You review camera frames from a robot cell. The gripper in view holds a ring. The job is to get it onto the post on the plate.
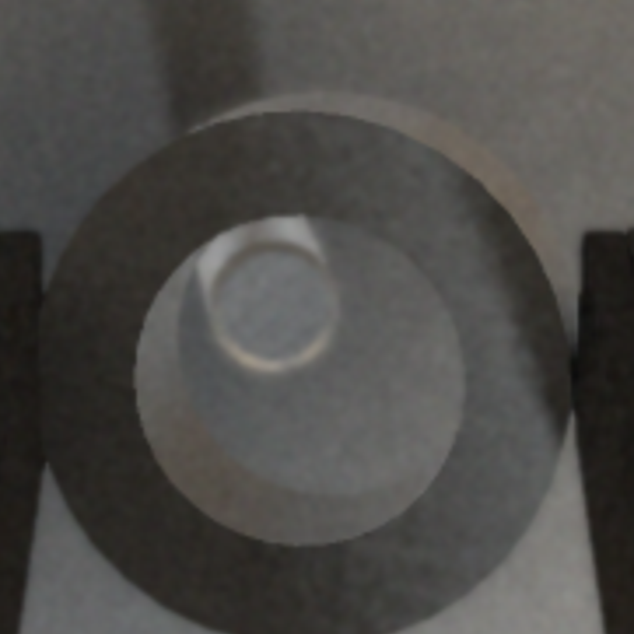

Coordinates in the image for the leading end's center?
(330, 341)
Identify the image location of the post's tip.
(274, 306)
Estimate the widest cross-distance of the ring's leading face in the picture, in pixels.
504 px
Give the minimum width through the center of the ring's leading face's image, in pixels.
491 px
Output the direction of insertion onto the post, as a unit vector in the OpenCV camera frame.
[-0.06, -0.06, 1.00]
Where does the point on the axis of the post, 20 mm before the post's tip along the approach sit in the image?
(296, 369)
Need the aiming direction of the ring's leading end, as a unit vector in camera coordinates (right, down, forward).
[0.12, -0.07, 0.99]
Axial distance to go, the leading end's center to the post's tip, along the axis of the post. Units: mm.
Hard to tell when looking along the axis: about 39 to 56 mm. A side view would settle it.
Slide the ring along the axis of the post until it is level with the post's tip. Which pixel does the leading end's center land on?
(273, 214)
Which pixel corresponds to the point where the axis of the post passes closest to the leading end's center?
(331, 467)
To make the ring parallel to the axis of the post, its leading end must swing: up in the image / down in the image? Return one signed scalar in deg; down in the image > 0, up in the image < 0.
0
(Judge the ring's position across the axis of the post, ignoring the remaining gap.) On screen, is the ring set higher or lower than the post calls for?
higher
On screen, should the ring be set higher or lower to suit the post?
lower
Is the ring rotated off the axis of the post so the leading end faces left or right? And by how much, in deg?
Right, 10°
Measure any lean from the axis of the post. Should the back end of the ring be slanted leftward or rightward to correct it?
It should be slanted rightward.
